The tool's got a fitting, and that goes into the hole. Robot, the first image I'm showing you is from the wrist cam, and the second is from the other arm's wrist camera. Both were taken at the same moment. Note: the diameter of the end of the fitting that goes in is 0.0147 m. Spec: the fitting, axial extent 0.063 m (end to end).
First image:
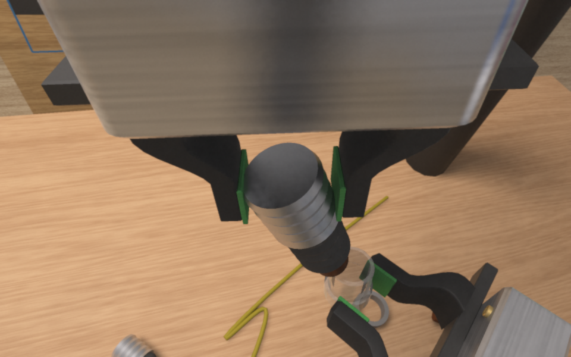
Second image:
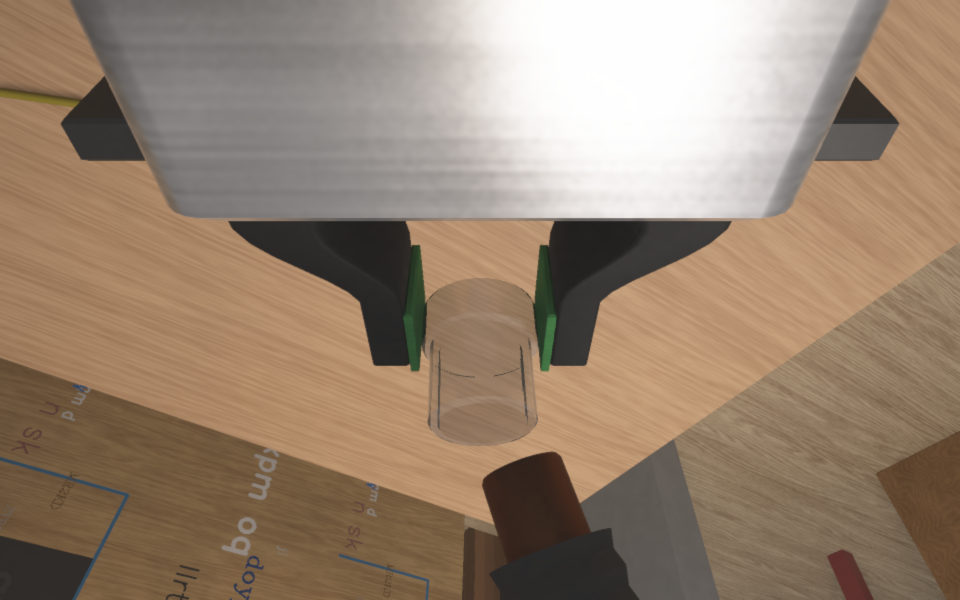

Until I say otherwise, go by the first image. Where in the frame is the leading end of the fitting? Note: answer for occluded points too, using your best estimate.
[331, 260]
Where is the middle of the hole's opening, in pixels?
[352, 265]
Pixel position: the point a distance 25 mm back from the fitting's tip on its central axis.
[315, 234]
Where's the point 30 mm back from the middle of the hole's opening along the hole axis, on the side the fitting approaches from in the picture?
[360, 222]
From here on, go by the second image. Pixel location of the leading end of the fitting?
[520, 467]
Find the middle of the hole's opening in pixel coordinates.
[482, 424]
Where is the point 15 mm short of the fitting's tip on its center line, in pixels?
[552, 556]
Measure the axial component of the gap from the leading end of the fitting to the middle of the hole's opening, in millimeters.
5.2
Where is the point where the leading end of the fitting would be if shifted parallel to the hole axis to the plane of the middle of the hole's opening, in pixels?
[518, 439]
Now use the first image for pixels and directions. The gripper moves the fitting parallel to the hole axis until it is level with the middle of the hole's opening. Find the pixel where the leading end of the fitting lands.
[330, 266]
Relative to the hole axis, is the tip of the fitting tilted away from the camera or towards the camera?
Away
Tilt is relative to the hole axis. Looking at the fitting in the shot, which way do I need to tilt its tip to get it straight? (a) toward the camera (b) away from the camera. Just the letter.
a
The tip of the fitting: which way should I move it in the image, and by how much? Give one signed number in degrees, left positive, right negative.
15°
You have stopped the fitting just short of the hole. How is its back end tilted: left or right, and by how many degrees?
Left, 15°
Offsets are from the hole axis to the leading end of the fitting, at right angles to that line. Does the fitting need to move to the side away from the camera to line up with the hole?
Yes
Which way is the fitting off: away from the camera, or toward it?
toward
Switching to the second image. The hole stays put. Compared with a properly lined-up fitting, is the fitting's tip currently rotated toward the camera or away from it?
The tip is rotated 9° toward the camera.
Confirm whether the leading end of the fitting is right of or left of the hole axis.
Right
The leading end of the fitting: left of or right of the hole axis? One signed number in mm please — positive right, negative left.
6.1
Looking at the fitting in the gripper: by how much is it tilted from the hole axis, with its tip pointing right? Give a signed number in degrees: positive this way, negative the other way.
-16
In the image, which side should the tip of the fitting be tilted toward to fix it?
Right
